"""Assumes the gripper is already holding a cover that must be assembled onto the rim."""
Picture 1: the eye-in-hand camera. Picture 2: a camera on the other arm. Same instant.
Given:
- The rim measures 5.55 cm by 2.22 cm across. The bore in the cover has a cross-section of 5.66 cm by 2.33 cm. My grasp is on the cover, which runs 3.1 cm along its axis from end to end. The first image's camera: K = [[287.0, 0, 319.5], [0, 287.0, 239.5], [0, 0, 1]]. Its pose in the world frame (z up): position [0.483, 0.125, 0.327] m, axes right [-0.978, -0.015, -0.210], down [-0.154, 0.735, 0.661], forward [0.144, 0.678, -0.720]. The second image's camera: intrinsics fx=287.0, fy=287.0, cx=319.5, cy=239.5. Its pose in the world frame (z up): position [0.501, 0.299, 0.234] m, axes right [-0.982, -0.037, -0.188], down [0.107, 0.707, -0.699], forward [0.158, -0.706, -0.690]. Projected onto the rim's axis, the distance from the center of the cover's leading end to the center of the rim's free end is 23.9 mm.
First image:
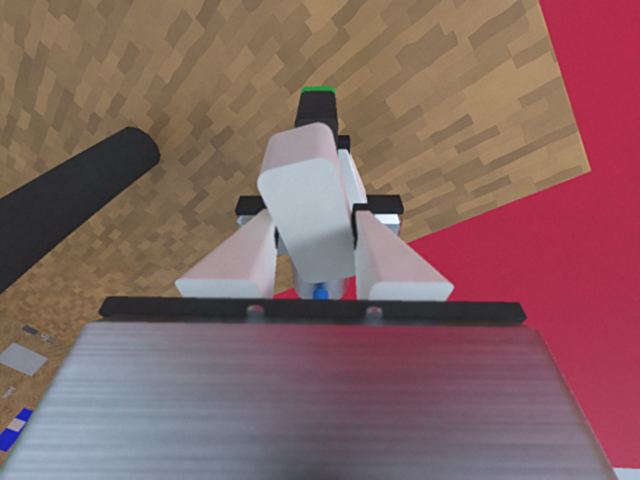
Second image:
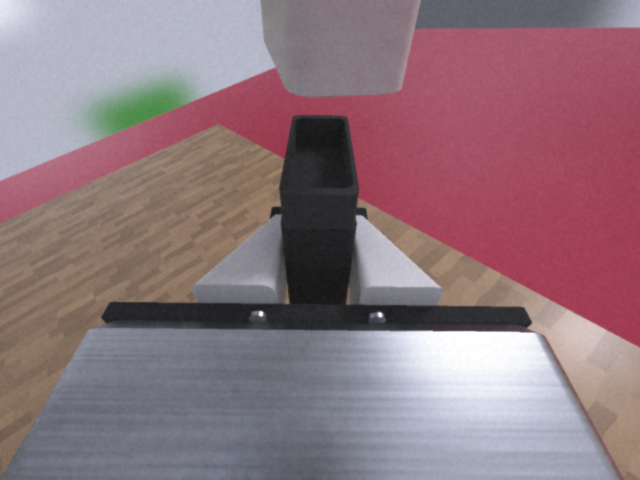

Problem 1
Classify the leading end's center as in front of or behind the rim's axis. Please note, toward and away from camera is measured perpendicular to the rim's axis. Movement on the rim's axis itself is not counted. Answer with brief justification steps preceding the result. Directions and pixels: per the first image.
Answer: The first image: leading end at (315, 189), rim at (317, 177)
The second image: leading end at (320, 60), rim at (319, 146)
Let g be the gap along the axis, d the offset away from the first image's camera, and s the offset to the right in the first image
s ≈ -0.6 mm
In the first image it looks 5.9 mm out along the axis: 0.49 g + 0.87 d = 5.9
In the second image it looks 24.4 mm out along the axis: 0.9 g - 0.44 d - 0.03 s = 24.4
Solving: g = 23.8 mm, d = -6.6 mm
So: in front
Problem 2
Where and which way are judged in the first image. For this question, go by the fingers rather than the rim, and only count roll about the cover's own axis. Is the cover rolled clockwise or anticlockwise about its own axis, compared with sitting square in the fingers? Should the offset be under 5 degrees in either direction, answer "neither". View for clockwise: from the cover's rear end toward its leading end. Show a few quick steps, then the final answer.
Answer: Across its leading end, its midline runs from (287, 196) to (344, 183)
Square in the fingers, that would run from (286, 189) to (344, 190)
So it's rolled about 16° anticlockwise
So: anticlockwise
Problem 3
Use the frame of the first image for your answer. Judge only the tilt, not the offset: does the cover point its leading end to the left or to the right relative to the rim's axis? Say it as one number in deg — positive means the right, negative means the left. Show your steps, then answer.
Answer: Leading end at (315, 189)
30 mm back along its center line: (315, 230)
If it were straight, that would be at (313, 229)
The difference has a component of 1.9 px to the right
At about 2.48 px/mm, that's 1.9 / 2.48 = 0.8 mm
Its rear end leans asin(0.8 / 30) = 2° that way, so its leading end points to the left
So: -2
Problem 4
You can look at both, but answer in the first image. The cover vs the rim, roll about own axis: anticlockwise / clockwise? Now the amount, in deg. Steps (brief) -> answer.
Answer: Across its leading end, its midline runs from (287, 196) to (344, 183)
Matched to the rim, that would run from (286, 190) to (344, 189)
So it's rolled about 14° anticlockwise
So: anticlockwise, 14 degrees
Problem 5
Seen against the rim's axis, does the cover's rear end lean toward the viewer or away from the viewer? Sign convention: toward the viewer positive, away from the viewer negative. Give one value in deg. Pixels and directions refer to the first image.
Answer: 0
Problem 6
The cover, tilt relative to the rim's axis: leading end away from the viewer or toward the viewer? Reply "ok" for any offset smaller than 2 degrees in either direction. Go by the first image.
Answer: ok
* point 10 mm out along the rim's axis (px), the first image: (316, 186)
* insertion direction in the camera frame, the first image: [0.01, -0.67, 0.74]
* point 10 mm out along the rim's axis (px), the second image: (320, 116)
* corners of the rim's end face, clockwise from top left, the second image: (292, 114), (347, 115), (360, 195), (277, 194)
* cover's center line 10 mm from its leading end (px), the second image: (321, 18)
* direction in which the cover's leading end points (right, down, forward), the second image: [-0.04, 0.71, 0.70]
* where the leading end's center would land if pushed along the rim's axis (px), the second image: (319, 137)
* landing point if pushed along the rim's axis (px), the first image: (316, 166)
